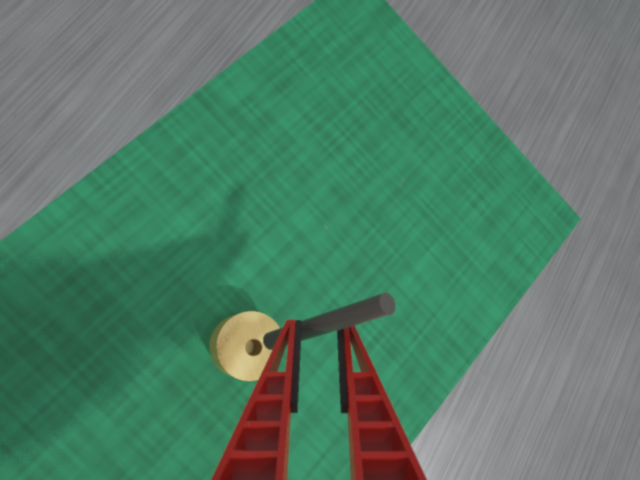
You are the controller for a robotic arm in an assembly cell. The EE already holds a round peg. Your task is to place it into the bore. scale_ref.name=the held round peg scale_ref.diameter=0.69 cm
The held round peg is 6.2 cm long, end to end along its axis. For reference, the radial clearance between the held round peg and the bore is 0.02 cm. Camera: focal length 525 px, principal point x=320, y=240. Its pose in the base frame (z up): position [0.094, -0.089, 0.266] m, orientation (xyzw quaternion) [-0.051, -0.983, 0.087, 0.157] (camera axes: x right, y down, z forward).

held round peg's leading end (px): x=270, y=341
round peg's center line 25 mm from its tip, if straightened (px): x=285, y=340
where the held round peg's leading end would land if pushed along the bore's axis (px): x=254, y=341

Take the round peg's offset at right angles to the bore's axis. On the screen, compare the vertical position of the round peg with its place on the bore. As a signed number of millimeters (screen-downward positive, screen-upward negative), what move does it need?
+3 mm

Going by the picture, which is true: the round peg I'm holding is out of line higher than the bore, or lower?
higher

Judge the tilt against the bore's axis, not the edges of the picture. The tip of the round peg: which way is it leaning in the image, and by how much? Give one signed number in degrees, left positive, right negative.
23°

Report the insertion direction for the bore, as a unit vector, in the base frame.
[0.00, 0.00, -1.00]
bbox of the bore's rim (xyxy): [245, 339, 262, 355]

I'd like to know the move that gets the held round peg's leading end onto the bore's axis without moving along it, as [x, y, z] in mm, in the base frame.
[0.4, 2.6, 0.0]
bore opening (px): x=253, y=347
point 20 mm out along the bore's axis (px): x=262, y=347
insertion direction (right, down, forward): [-0.30, 0.19, 0.94]

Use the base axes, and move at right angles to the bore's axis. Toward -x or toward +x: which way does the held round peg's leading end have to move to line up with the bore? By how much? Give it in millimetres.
0 mm

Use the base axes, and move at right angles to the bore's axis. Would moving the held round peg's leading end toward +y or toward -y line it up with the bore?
+y

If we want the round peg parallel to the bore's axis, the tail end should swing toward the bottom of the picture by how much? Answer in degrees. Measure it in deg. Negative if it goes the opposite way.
10

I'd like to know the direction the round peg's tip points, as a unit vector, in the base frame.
[0.41, 0.12, -0.91]
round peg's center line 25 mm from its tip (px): x=311, y=327
